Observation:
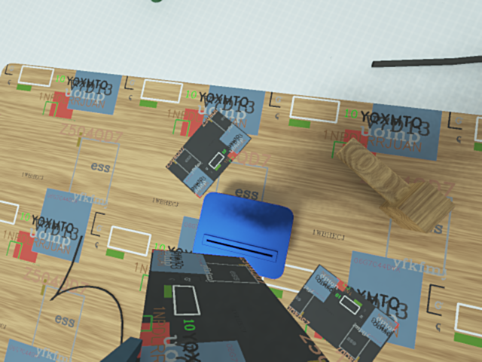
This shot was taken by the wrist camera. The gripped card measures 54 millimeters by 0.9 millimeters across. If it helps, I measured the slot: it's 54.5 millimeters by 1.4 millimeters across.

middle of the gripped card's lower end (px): [201, 253]
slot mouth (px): [238, 248]
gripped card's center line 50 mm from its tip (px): [224, 312]
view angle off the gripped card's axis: 26°
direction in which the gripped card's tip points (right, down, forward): [-0.34, -0.09, 0.94]
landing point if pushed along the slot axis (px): [220, 238]
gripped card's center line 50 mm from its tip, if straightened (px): [156, 290]
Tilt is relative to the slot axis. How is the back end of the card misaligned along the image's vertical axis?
Tilted down
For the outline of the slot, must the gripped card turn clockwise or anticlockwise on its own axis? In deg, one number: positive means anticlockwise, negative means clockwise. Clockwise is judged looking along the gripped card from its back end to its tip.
1
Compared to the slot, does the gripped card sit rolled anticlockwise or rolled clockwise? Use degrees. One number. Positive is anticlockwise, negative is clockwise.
-1
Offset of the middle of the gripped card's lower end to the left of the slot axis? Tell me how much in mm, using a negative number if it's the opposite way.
15
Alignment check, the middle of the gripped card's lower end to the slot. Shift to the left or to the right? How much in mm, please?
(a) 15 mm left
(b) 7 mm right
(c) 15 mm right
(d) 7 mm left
c
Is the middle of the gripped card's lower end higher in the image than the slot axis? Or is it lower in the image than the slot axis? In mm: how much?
higher, 7 mm
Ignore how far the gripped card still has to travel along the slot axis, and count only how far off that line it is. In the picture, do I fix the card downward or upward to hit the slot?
Fix it downward in the picture.
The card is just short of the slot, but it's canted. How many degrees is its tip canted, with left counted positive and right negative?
+27°
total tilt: 29°
